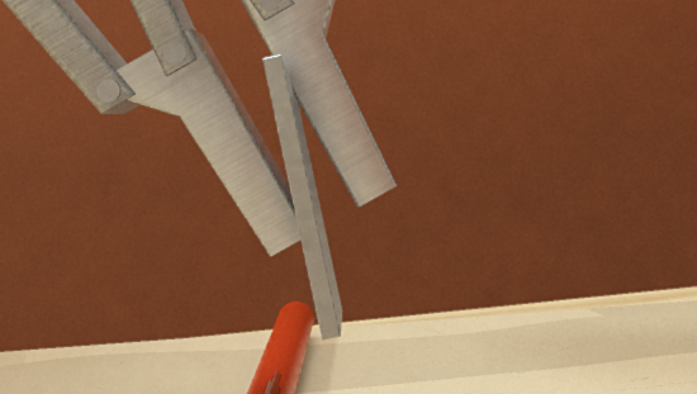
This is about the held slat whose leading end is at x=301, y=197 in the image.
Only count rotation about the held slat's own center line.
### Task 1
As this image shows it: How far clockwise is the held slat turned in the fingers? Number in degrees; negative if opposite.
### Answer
+17
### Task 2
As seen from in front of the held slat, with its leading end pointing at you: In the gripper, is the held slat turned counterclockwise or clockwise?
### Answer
clockwise
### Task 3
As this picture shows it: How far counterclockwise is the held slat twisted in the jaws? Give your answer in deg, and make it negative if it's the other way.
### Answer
-17
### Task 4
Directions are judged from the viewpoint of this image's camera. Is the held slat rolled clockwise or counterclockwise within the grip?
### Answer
clockwise
